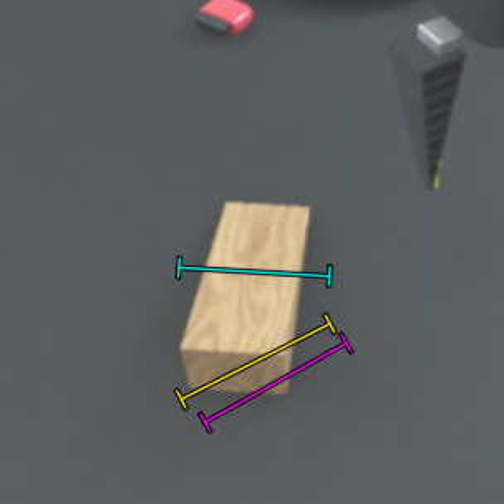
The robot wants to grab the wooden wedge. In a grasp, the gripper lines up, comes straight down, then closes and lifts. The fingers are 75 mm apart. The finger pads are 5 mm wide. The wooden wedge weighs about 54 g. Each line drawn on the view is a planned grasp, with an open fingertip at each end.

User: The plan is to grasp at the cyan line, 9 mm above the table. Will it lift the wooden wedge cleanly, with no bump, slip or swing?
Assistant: Yes
